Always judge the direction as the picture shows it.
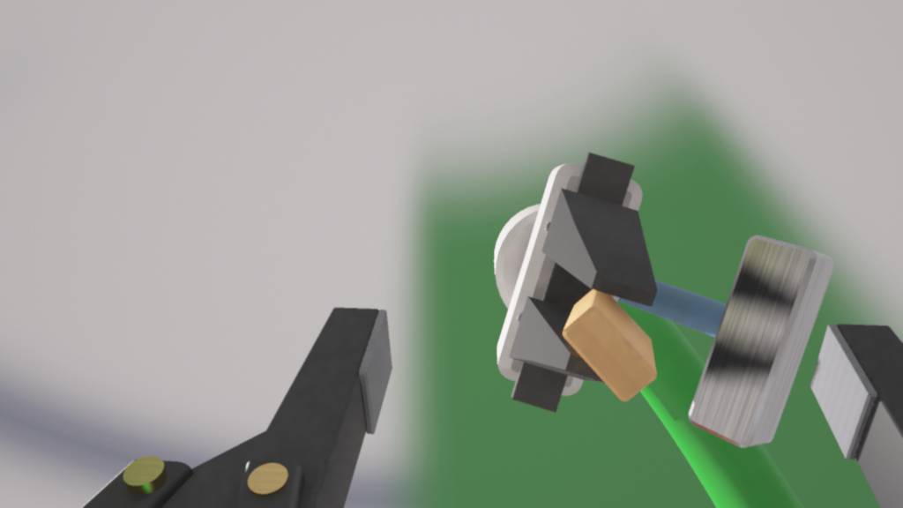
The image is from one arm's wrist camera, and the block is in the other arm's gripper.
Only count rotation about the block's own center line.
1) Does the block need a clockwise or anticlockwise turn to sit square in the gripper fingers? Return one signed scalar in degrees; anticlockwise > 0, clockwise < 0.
31
